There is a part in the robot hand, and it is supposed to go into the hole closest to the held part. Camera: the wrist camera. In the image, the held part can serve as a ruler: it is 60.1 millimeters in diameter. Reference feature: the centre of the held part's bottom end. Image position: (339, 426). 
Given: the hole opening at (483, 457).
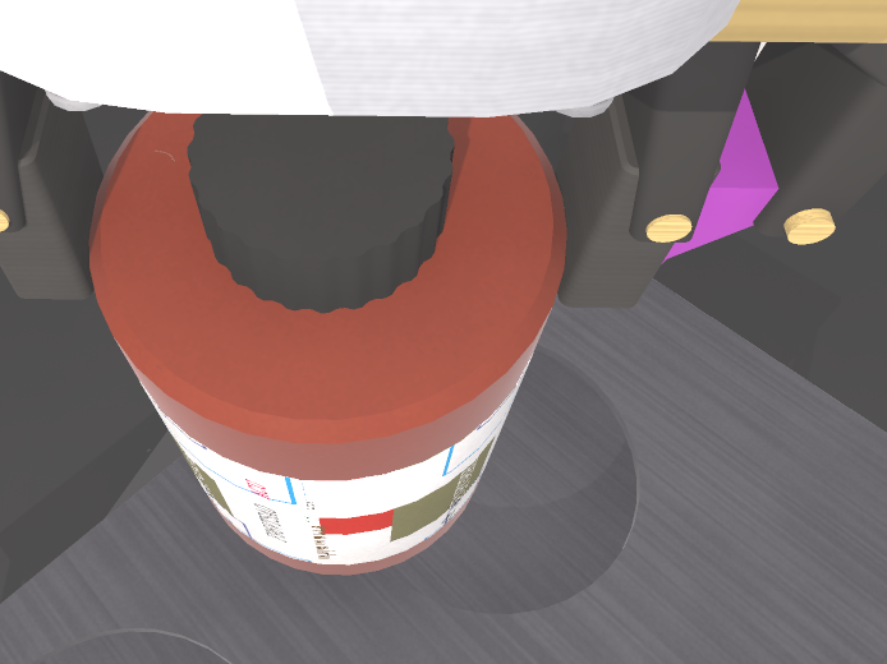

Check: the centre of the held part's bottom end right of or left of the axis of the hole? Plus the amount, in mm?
left, 31 mm
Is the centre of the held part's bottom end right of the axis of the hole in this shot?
no
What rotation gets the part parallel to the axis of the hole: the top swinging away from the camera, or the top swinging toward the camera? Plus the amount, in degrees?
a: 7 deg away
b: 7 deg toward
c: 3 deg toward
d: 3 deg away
a
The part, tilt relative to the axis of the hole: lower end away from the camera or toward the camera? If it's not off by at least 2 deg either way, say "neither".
away
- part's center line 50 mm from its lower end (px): (332, 319)
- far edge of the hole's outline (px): (486, 331)
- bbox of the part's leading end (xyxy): [205, 307, 475, 565]
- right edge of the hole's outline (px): (639, 473)
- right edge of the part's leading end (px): (475, 441)
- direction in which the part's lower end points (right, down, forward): [0.05, 0.49, 0.87]
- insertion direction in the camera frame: [0.06, 0.60, 0.80]
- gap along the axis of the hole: 10 mm
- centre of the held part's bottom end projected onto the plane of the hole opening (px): (341, 447)
